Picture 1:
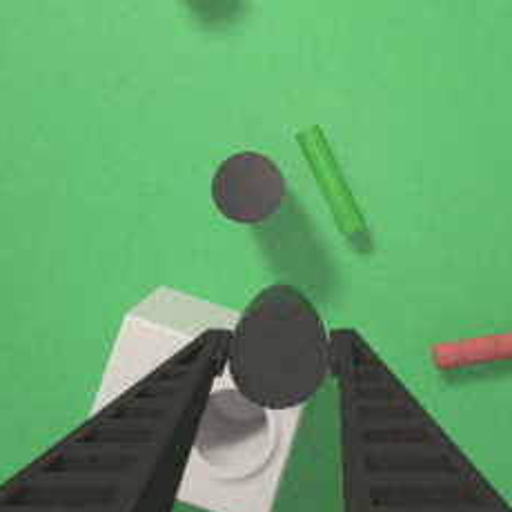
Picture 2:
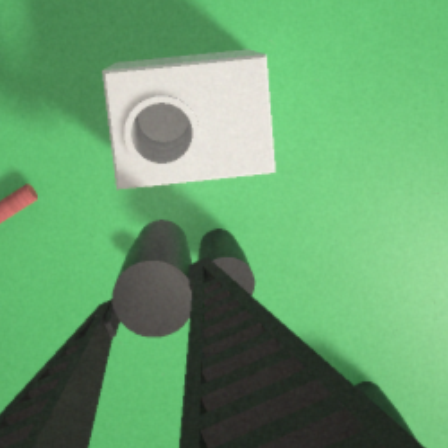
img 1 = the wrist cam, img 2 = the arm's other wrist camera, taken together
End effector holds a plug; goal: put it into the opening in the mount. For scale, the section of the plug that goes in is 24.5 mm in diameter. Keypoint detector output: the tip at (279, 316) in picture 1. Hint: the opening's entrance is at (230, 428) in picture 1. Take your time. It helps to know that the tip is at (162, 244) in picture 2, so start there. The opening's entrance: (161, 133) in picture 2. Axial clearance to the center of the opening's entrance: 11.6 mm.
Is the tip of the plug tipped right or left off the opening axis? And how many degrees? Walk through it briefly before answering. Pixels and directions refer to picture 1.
Tip at (279, 316)
30 mm back along its center line: (279, 346)
If it were straight, that would be at (272, 345)
The difference has a component of 6.5 px right
At about 3.79 px/mm, that's 6.5 / 3.79 = 1.7 mm
Its rear end leans asin(1.7 / 30) = 3° that way, so its tip points left
So: 3° left
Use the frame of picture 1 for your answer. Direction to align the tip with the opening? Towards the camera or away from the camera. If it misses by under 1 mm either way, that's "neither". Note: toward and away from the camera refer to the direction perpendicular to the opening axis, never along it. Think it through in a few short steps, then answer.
Picture 1: tip at (279, 316), opening at (230, 428)
Picture 2: tip at (162, 244), opening at (161, 133)
Let g be the gap along the axis, d the offset away from picture 1's camera, and s the offset to the right in picture 1
s ≈ 5.1 mm
In picture 1 it looks -33.0 mm out along the axis: 0.4 g + 0.91 d - 0.03 s = -33.0
In picture 2 it looks 42.6 mm out along the axis: 0.22 g - 0.95 d + 0.22 s = 42.6
Solving: g = 11.3 mm, d = -41.1 mm
So: away
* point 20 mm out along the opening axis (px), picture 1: (220, 459)
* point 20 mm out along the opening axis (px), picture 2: (160, 145)
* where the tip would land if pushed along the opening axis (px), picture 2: (162, 231)
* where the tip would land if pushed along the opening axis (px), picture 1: (282, 307)
